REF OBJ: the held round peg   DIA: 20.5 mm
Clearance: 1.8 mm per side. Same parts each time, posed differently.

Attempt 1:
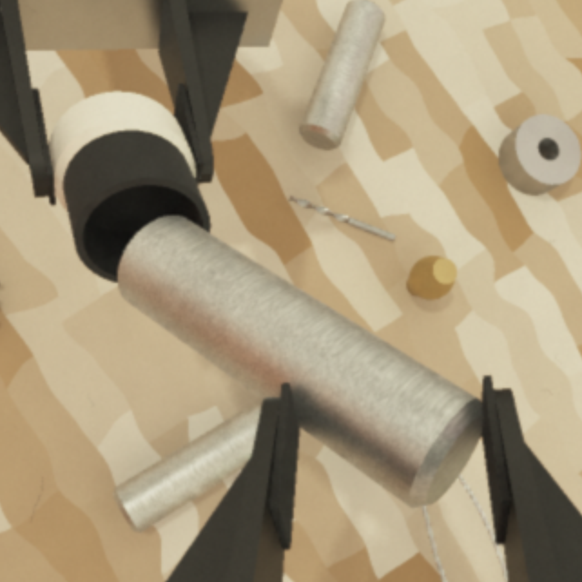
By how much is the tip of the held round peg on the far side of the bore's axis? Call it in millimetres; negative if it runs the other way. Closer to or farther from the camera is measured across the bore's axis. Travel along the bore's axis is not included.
2.9

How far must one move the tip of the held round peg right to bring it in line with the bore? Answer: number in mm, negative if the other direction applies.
-0.2

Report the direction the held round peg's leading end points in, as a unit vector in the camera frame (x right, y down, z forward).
[-0.77, -0.46, 0.44]

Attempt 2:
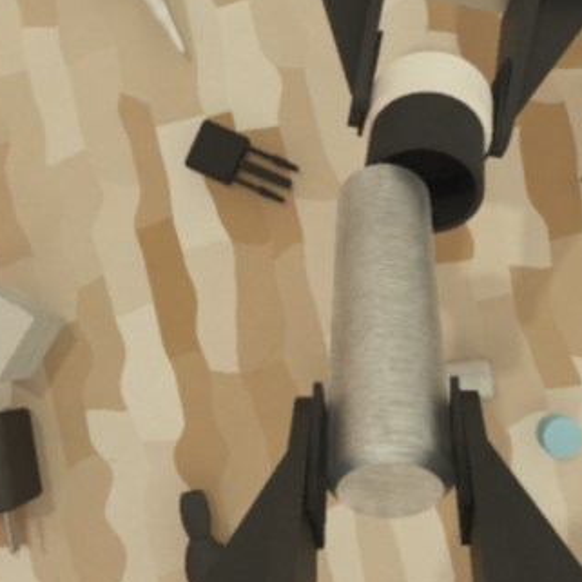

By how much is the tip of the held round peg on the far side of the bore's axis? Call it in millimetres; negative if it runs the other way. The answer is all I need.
1.7

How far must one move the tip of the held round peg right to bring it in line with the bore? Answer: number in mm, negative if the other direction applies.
8.6

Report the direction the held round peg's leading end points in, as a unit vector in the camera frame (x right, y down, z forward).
[0.02, -0.71, 0.71]

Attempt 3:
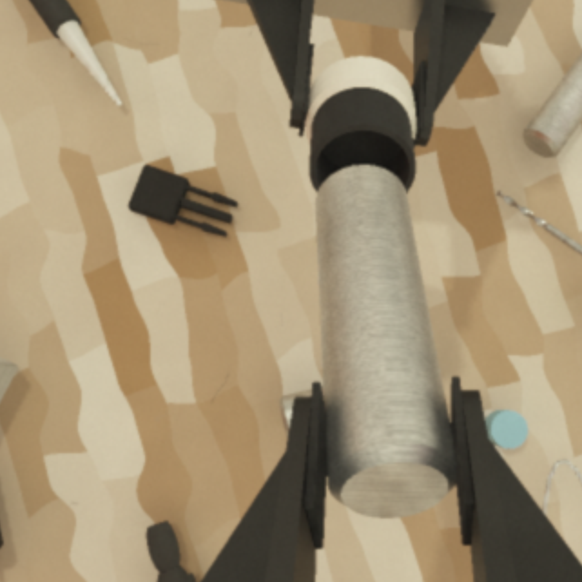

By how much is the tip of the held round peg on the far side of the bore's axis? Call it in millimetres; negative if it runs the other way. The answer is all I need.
-8.7

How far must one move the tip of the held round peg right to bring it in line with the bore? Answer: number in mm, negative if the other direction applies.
0.6

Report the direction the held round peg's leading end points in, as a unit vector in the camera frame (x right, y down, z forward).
[-0.06, -0.70, 0.71]

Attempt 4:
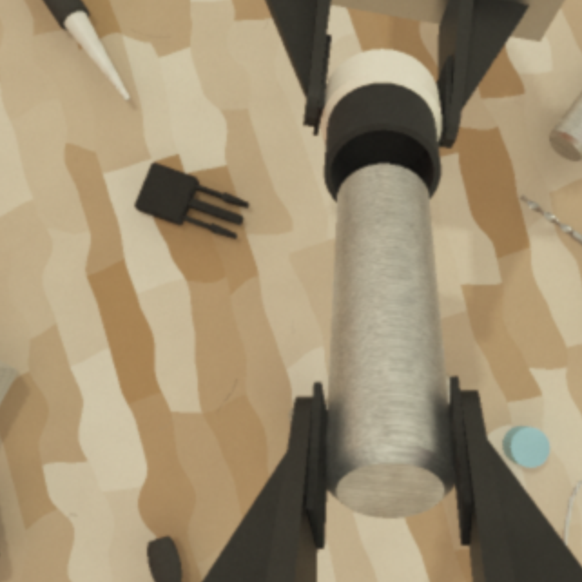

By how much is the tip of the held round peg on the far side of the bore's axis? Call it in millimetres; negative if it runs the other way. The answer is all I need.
0.0

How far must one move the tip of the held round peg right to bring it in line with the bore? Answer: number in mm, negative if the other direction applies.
0.0

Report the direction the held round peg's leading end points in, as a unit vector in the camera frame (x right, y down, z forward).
[0.02, -0.71, 0.71]

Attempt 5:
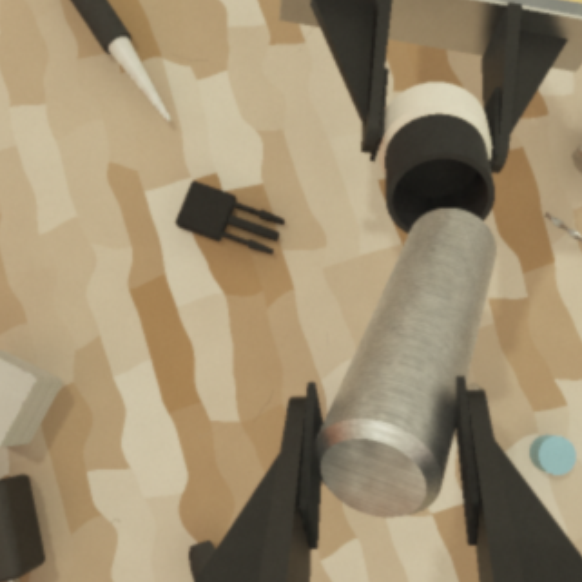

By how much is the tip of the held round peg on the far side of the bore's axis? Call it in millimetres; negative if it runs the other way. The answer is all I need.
-1.1

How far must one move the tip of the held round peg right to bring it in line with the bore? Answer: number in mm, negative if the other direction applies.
-1.7

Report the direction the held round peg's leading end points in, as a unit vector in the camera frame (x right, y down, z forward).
[0.28, -0.53, 0.80]

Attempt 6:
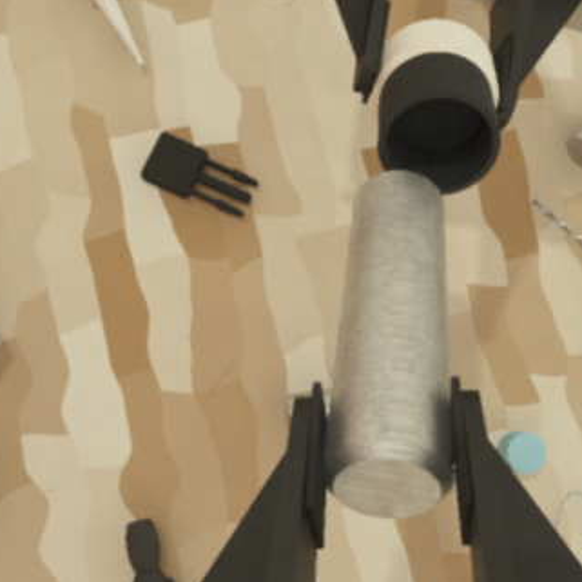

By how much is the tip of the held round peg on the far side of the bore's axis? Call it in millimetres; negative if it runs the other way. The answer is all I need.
9.4

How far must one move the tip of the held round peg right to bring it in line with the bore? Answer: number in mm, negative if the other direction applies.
9.5

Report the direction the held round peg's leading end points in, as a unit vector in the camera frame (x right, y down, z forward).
[0.07, -0.68, 0.73]

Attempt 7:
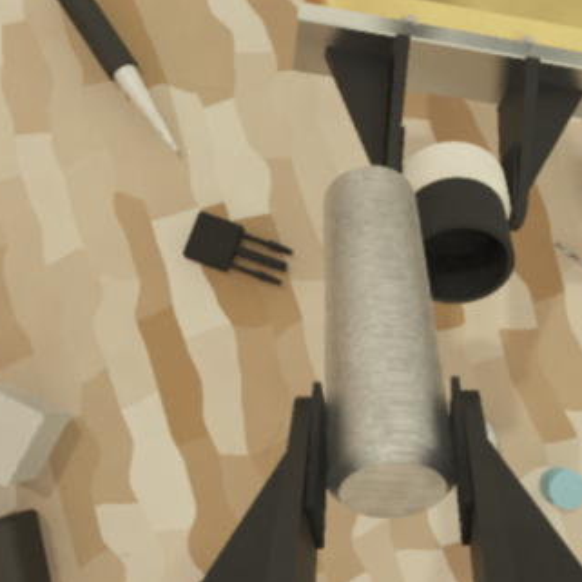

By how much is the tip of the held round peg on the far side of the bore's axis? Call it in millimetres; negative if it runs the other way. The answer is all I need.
-24.2

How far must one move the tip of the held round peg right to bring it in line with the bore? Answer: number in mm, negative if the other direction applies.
19.8

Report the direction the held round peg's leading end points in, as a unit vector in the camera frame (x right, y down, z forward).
[-0.03, -0.70, 0.71]

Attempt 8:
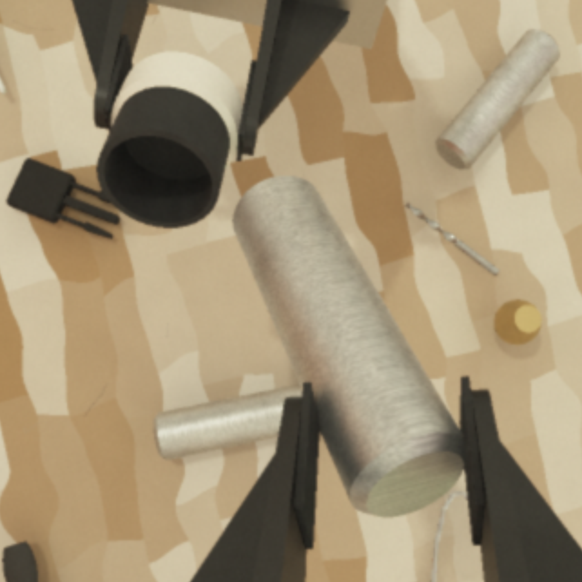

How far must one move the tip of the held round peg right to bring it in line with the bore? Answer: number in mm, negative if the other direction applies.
-26.2

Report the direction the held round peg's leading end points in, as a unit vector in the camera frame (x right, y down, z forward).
[-0.36, -0.65, 0.66]
